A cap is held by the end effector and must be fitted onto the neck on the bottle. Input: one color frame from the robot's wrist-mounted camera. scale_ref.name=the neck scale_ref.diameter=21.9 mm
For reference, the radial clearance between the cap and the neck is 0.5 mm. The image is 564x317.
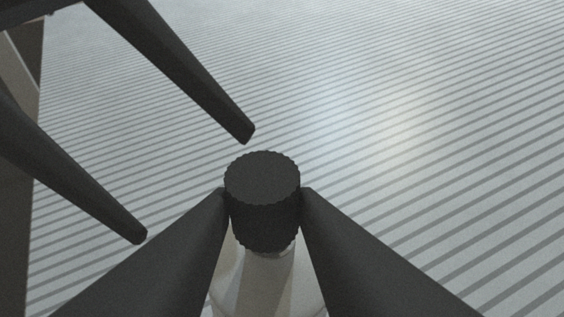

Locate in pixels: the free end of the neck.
(269, 236)
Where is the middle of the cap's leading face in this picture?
(265, 223)
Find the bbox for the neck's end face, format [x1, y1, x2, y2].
[245, 216, 294, 258]
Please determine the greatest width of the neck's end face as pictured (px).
50 px
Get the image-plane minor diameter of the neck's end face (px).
42 px
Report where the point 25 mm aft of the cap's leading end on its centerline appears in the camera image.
(262, 181)
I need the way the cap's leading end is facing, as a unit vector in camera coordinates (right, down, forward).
[0.06, 0.77, 0.64]
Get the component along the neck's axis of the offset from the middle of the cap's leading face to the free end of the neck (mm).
8 mm
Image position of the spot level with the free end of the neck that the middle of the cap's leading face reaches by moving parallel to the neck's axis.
(265, 235)
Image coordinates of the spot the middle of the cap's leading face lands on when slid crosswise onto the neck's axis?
(270, 224)
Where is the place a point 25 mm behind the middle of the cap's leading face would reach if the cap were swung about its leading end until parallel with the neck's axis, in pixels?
(265, 181)
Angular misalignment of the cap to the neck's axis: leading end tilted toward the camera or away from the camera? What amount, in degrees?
0°
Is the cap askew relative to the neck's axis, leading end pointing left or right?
Right
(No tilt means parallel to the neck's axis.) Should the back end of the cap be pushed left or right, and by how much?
Right, 3°
